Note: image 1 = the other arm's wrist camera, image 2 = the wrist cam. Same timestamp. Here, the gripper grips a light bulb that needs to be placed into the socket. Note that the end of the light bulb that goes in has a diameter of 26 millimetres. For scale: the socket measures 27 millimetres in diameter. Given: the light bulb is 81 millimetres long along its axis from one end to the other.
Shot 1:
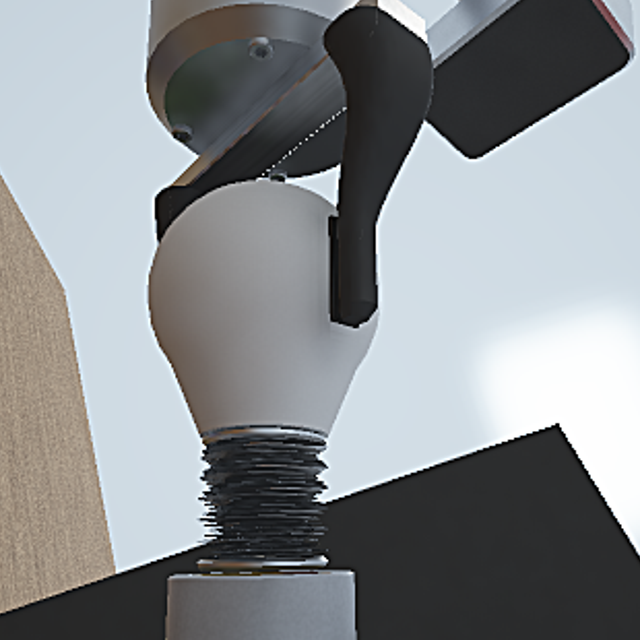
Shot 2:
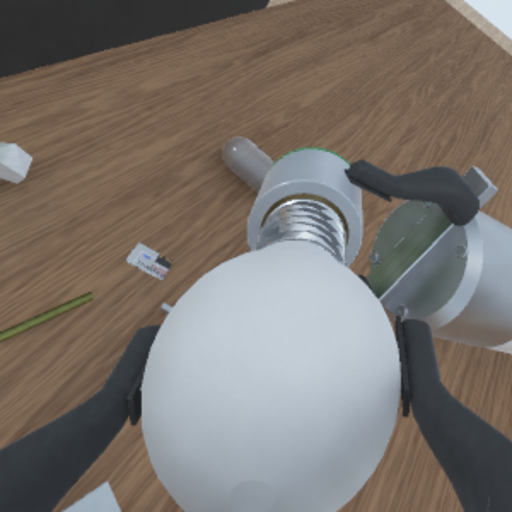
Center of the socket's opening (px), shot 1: [263, 573]
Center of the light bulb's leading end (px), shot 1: [263, 569]
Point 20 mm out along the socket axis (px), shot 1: [264, 470]
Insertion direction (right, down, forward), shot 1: [0.02, 0.97, -0.25]
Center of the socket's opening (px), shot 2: [304, 234]
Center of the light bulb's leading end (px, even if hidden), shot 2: [304, 235]
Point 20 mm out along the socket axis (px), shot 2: [297, 271]
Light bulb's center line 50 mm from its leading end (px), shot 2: [281, 354]
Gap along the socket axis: 0.8 mm
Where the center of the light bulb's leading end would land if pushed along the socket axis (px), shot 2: [304, 234]
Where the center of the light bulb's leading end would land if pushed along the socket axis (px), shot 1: [263, 573]

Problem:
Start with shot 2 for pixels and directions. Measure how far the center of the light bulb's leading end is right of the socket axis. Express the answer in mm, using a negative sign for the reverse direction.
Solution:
0.0
